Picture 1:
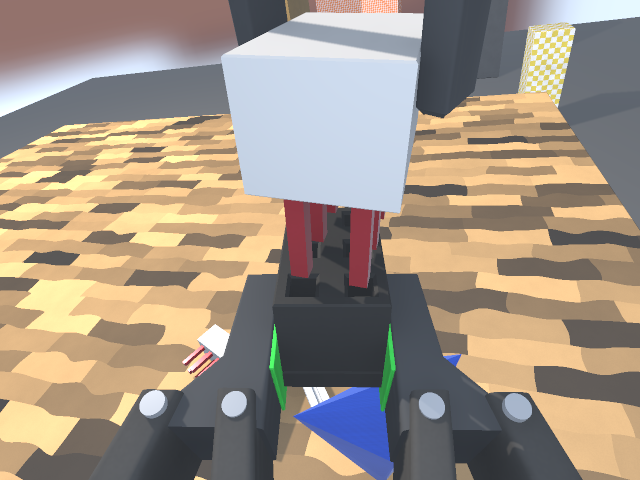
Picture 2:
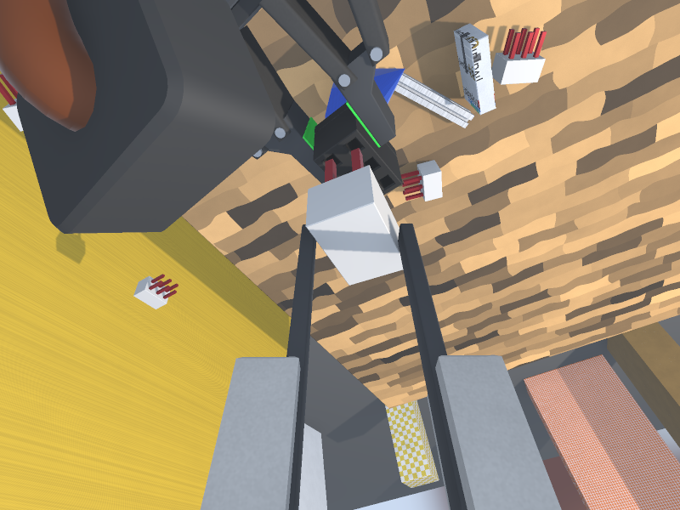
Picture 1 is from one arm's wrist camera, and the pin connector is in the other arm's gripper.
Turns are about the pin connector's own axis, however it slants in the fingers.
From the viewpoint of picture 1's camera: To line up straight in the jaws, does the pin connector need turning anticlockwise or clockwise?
clockwise

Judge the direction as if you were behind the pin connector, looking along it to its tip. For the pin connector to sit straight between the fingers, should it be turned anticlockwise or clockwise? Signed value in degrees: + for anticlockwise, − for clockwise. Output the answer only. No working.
-24

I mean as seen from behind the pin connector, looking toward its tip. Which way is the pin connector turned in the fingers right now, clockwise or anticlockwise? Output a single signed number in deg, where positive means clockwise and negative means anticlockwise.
-24
